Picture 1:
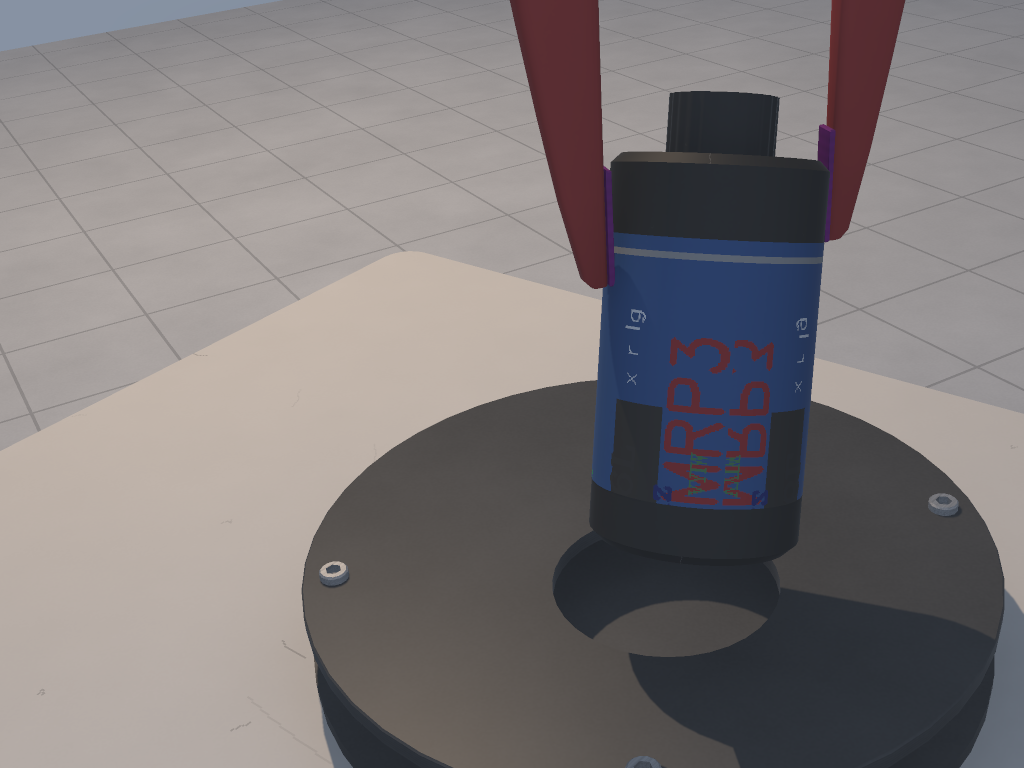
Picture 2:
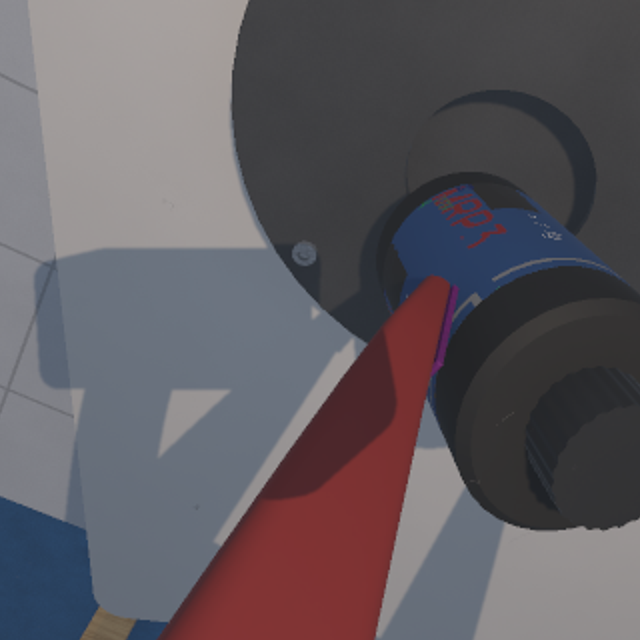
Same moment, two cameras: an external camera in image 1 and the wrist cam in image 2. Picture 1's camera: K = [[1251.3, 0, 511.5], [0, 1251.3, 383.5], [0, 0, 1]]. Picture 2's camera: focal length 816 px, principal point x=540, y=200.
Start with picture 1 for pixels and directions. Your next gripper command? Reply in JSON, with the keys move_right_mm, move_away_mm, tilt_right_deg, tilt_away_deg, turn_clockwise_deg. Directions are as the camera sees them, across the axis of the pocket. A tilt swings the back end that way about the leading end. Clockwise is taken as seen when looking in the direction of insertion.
{"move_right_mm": -5.9, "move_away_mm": 12.2, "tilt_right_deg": -4, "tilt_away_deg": -21, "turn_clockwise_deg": 0}
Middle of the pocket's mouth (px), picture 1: x=665, y=580
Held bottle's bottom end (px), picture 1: x=691, y=537
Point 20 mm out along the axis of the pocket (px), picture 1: x=663, y=507
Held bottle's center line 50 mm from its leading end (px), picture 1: x=709, y=300
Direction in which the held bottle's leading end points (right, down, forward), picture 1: [-0.05, 0.99, 0.15]
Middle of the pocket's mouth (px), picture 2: x=500, y=182
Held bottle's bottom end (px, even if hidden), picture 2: x=462, y=253
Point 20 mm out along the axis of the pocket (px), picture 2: x=495, y=213
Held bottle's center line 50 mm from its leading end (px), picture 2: x=528, y=344
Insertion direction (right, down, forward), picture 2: [0.01, -0.40, 0.92]
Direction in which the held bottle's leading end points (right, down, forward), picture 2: [-0.34, -0.30, 0.89]
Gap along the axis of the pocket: 20.9 mm
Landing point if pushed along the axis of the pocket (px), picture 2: x=469, y=218
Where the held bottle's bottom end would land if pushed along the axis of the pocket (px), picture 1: x=691, y=615
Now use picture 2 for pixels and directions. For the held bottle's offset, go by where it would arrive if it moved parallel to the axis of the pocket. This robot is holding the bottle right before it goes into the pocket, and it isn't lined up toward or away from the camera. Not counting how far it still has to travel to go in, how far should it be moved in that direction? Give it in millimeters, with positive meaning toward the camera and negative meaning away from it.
+11.9 mm
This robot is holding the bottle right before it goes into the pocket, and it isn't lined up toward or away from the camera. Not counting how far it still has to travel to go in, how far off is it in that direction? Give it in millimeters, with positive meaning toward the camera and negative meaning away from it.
-11.9 mm
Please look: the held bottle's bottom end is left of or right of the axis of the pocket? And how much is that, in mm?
Left, 6.4 mm
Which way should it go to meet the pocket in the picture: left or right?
Right
